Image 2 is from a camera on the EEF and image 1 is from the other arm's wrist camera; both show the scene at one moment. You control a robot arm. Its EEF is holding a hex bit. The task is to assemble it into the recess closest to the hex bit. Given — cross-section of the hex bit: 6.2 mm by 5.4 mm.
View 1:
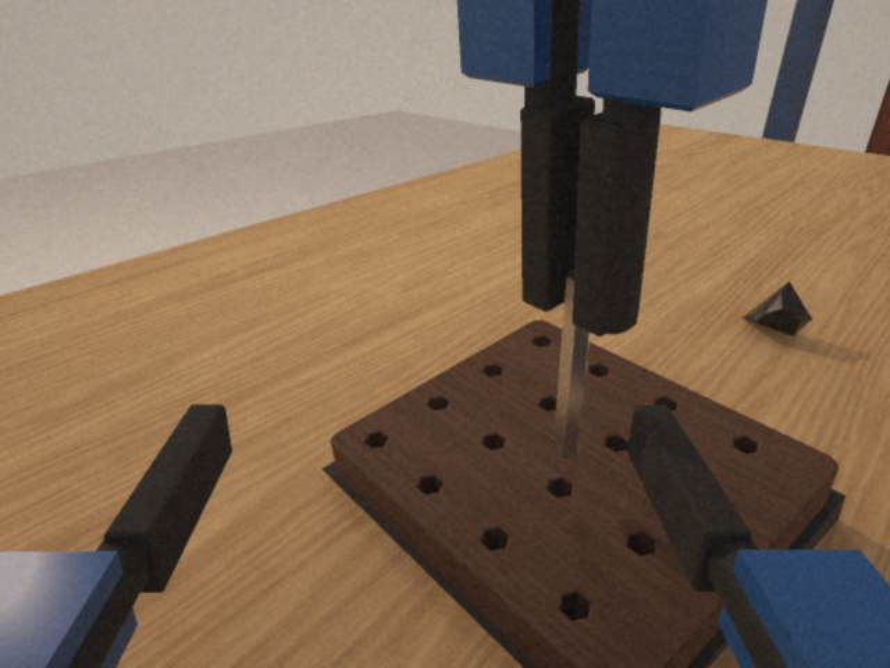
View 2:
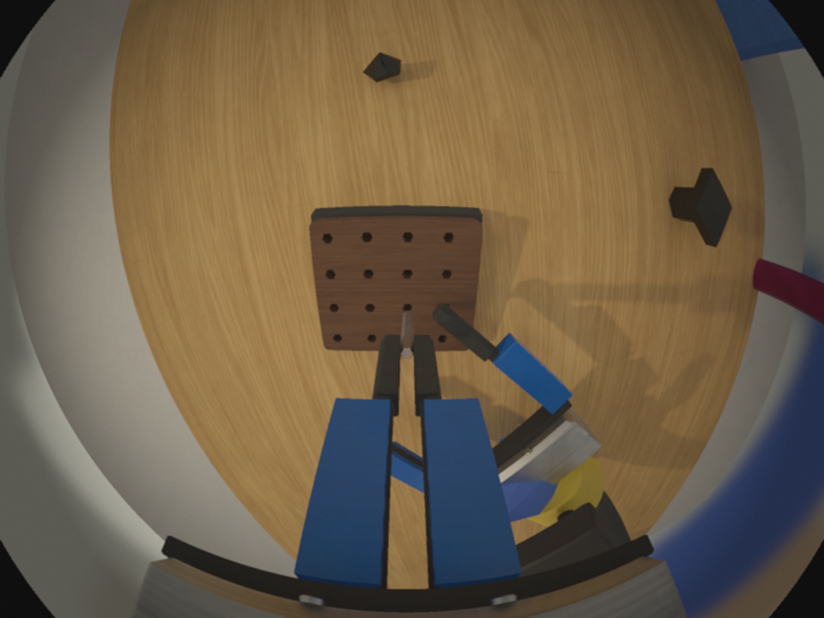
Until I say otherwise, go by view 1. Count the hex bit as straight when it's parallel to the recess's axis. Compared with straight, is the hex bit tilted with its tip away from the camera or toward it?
It's tilted with its tip toward the camera.
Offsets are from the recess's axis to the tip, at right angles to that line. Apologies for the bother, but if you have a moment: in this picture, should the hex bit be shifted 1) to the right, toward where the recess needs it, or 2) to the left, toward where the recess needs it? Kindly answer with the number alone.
2
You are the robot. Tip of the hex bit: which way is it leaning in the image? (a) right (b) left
b
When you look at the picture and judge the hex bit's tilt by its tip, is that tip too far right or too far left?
The tip is too far left.
